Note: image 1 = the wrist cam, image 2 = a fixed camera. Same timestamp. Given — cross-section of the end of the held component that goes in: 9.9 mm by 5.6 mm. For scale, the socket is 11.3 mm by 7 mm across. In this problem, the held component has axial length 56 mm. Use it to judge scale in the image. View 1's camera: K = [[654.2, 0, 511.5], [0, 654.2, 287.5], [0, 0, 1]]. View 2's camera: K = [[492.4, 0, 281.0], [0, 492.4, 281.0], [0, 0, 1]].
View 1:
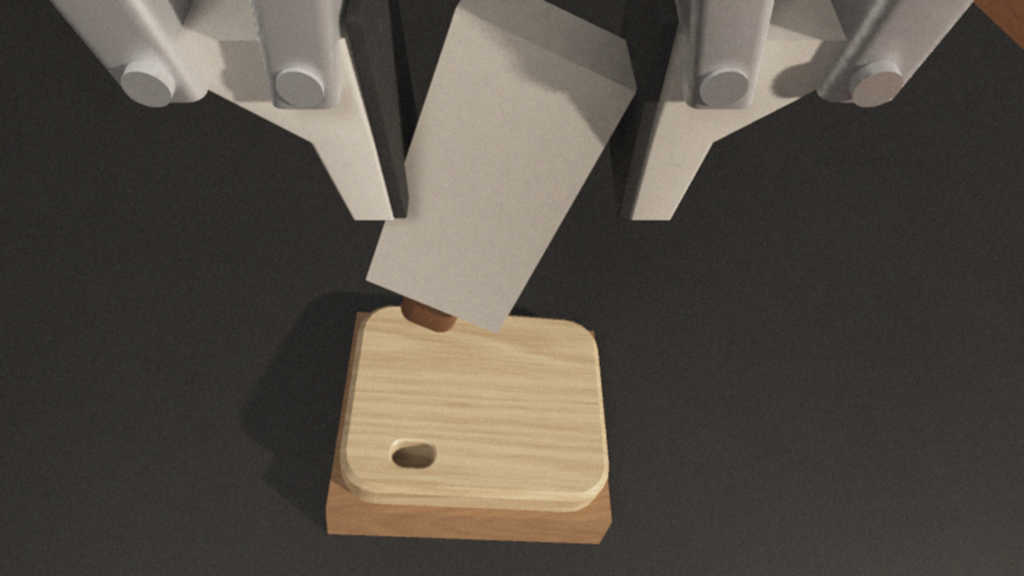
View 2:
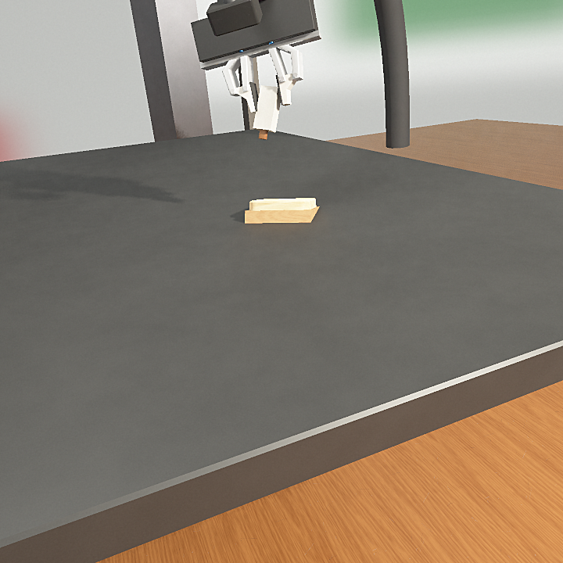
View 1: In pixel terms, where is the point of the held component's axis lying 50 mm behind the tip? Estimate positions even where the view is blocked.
[536, 71]
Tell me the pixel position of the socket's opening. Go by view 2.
[265, 200]
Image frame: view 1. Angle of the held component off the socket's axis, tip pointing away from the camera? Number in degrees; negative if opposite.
-6
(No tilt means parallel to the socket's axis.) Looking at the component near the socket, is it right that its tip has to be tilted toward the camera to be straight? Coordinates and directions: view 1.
No
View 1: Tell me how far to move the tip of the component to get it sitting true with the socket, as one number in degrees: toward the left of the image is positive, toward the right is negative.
-12°
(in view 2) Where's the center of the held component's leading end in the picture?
[262, 139]
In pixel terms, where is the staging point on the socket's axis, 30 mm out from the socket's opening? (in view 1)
[418, 402]
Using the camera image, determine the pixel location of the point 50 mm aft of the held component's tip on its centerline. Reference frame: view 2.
[270, 93]
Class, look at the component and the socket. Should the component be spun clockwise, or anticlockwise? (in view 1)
anticlockwise
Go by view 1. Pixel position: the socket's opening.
[413, 453]
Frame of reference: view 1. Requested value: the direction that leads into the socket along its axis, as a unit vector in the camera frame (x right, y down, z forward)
[-0.16, 0.58, 0.80]
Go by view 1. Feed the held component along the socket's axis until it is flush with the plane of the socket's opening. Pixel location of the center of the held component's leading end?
[412, 459]
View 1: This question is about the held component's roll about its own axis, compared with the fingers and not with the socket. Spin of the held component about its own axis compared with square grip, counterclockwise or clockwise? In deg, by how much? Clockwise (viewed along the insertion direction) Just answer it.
Clockwise, 12°
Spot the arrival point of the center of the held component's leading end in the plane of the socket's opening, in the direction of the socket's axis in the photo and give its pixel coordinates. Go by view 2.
[264, 200]
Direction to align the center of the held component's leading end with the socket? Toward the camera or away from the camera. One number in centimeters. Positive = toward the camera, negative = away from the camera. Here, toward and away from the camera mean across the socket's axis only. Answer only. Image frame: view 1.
-0.17
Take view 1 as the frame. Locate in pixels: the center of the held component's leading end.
[427, 315]
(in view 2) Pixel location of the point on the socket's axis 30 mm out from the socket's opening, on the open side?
[264, 173]
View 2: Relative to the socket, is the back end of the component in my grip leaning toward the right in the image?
Yes
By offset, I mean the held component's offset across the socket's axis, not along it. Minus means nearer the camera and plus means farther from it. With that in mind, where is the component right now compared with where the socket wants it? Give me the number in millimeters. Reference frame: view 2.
-1.6 mm
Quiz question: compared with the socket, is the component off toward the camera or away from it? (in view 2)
Toward it
